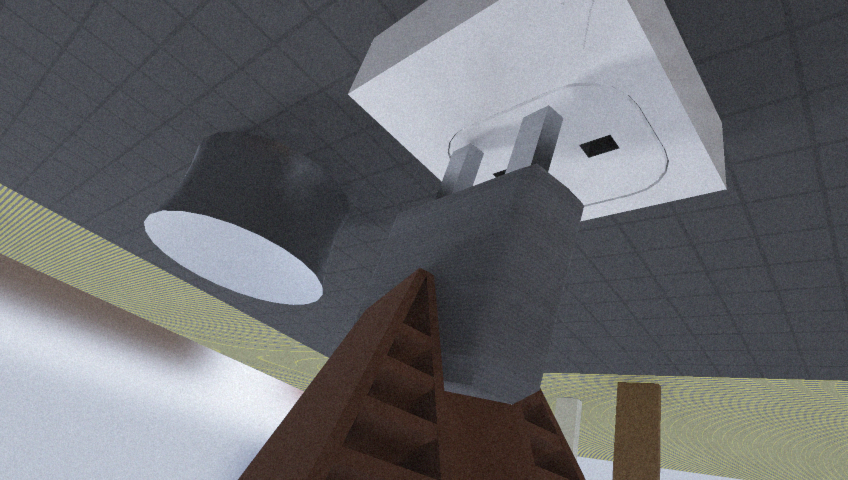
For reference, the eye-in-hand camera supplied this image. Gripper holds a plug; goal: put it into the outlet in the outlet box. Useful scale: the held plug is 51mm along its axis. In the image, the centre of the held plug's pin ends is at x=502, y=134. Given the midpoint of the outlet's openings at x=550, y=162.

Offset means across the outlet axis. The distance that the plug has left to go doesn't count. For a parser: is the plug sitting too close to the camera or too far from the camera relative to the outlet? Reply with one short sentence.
It is too close to the camera.

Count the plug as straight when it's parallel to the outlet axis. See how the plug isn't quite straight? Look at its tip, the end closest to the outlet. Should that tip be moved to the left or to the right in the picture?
Left

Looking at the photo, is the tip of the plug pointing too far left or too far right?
It's pointing too far right.

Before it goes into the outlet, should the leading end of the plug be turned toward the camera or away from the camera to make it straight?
away

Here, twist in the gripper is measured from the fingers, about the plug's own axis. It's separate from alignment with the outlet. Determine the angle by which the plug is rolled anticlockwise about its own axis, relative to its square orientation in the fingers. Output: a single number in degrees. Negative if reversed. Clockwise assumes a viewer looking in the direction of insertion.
0

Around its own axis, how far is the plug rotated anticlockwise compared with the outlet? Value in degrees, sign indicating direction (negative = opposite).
10

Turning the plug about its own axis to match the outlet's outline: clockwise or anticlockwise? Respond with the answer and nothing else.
Clockwise

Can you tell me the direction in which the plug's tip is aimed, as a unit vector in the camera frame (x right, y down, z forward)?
[0.33, -0.87, 0.36]

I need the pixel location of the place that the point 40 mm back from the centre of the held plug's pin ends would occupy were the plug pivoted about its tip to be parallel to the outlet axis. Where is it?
x=461, y=315

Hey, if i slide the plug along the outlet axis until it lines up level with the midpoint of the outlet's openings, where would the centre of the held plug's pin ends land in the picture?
x=505, y=121

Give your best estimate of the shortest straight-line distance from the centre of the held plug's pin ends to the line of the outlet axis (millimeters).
14.9 mm
